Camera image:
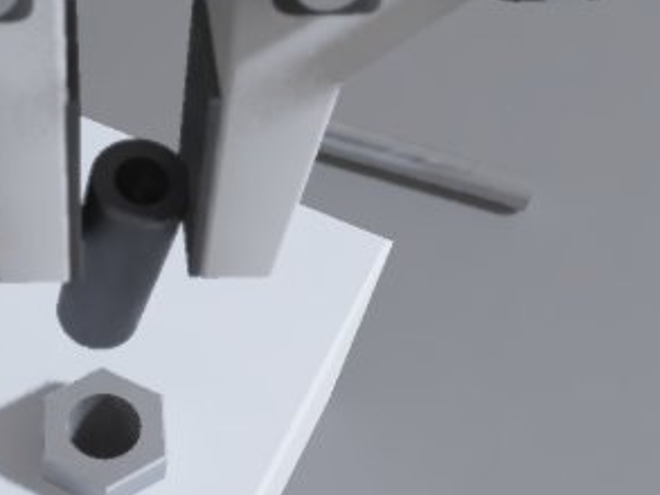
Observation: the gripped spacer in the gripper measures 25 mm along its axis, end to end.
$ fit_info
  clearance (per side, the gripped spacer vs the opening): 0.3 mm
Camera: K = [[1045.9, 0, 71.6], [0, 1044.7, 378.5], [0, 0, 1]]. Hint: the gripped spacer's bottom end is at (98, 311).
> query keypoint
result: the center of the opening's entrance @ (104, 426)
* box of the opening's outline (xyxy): [66, 393, 141, 459]
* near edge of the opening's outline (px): (103, 459)
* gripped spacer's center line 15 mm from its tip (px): (121, 241)
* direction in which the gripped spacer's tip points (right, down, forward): [-0.12, 0.38, 0.92]
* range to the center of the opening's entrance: 13.5 cm
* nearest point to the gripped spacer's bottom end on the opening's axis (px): (107, 310)
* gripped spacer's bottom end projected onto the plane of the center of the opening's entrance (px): (96, 426)
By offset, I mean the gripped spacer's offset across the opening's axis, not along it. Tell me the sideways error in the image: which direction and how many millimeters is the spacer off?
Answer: Left, 1 mm
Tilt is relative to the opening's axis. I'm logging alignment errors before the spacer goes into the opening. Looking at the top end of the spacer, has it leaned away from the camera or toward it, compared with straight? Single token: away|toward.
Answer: toward
